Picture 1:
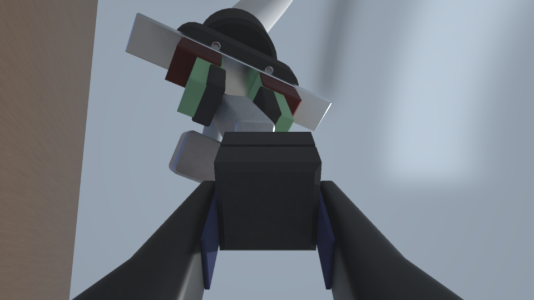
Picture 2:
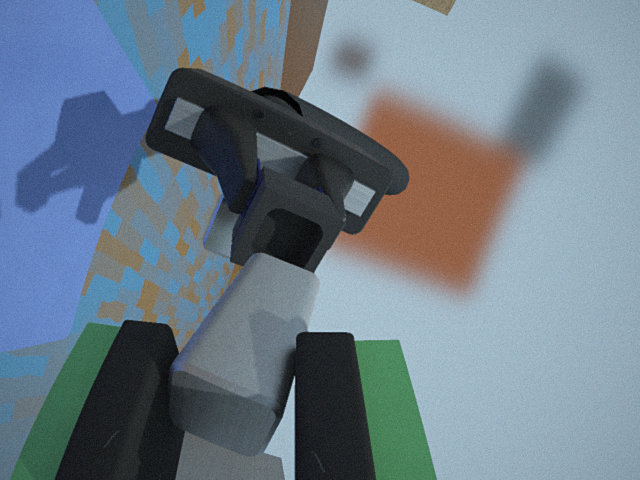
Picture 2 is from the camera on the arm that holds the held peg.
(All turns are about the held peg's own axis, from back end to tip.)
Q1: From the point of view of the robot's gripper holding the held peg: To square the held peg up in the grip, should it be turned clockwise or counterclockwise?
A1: counterclockwise
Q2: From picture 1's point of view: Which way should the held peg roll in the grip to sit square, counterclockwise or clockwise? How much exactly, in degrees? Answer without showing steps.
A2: 17° clockwise
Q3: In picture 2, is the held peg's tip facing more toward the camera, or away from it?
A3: away
